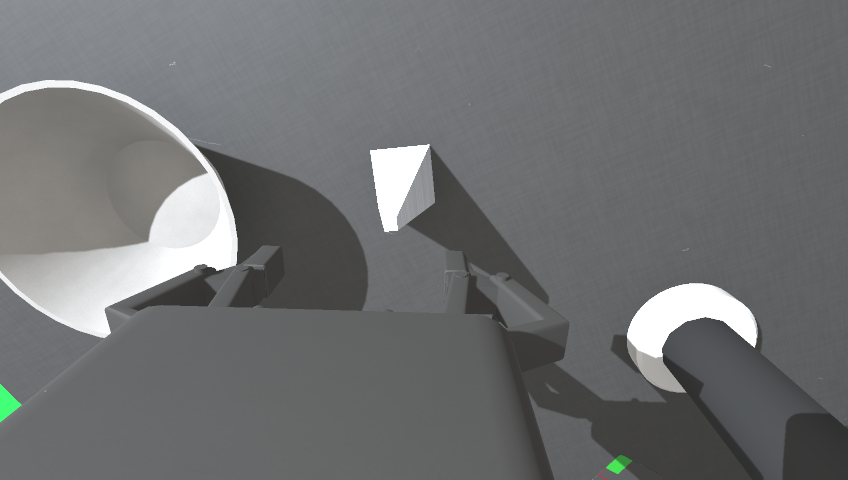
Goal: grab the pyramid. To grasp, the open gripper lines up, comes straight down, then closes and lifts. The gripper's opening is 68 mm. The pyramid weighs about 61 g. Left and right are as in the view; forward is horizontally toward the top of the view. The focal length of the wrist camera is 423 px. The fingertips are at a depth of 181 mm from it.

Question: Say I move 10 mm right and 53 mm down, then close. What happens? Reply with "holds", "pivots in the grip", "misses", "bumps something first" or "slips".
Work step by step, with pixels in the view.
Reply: Open fingertips: [332, 222] and [457, 225]
Their height above the table: 75 mm
Way in: clear.
The fingers overlap it by 27 mm from their tips.
Width at the pads: 15 mm
Once gripped, the pads press on it about 10° from head-on.
Weight: about 61 g
Center of mass: [400, 187], 5 mm horizontally from the middle of where it's gripped
The pads can hold that.
Answer: holds

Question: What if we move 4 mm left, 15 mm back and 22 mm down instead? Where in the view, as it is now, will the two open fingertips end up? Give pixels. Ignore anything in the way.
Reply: [293, 271] and [431, 275]

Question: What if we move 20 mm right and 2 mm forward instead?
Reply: [329, 257] and [488, 261]

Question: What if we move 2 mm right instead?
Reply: [287, 261] and [446, 265]

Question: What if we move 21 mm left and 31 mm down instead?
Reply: [262, 235] and [399, 238]
